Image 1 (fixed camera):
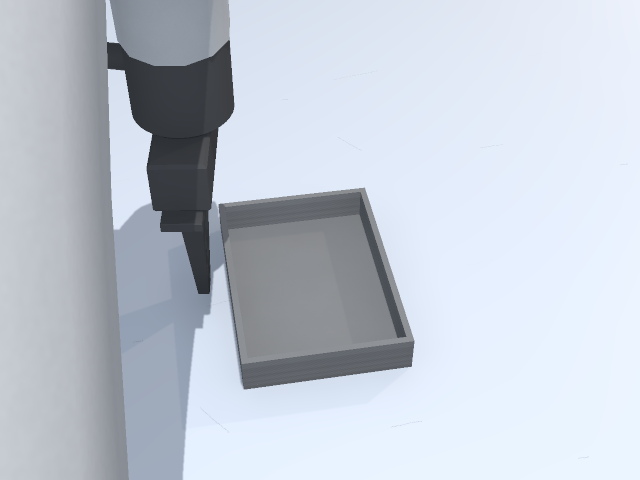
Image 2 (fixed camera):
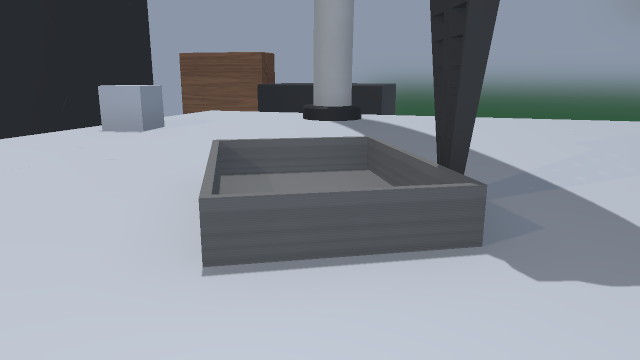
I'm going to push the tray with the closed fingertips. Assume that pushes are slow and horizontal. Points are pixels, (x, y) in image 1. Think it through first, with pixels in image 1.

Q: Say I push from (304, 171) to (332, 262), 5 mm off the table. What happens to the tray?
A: Center of mass: (309, 285)
Looking along the push, its line passes 20 mm left of the center of mass.
Pushing on the left turns it clockwise.
Answer: It slides, and turns clockwise by about 15° (seen from above).
